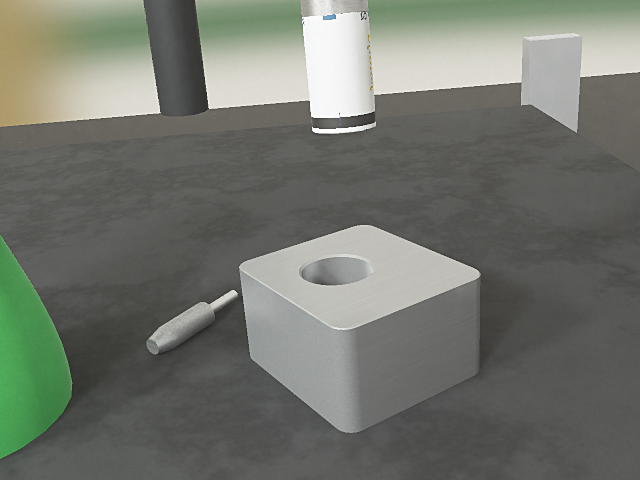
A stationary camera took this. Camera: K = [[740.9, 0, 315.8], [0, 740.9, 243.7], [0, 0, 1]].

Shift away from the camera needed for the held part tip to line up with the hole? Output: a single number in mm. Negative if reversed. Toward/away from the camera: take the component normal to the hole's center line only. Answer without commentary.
-18.5
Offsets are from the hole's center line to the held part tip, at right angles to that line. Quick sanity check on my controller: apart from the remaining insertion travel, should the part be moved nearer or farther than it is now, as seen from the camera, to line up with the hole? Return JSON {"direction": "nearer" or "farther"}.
{"direction": "nearer"}
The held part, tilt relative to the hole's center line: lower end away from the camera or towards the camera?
Towards
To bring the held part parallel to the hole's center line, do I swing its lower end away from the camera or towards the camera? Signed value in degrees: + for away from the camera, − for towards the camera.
+6
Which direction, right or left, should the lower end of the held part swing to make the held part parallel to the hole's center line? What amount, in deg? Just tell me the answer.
Left, 1 degree
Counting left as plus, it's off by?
-5.6 mm
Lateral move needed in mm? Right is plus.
-5.6 mm
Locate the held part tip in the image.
(344, 129)
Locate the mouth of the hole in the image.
(336, 268)
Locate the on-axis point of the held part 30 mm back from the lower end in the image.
(336, 34)
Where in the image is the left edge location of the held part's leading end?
(312, 131)
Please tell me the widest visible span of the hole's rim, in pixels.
71 px
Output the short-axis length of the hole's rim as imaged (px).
29 px
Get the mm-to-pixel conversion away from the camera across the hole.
1.3
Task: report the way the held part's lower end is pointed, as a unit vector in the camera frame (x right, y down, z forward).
[0.09, 0.96, 0.28]
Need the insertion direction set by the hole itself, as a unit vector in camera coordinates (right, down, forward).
[0.08, 0.92, 0.38]
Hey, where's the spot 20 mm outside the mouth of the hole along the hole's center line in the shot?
(332, 211)
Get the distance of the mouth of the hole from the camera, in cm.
24.3 cm
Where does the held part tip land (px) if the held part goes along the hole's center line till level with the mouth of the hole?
(351, 246)
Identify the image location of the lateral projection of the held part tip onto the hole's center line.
(327, 144)
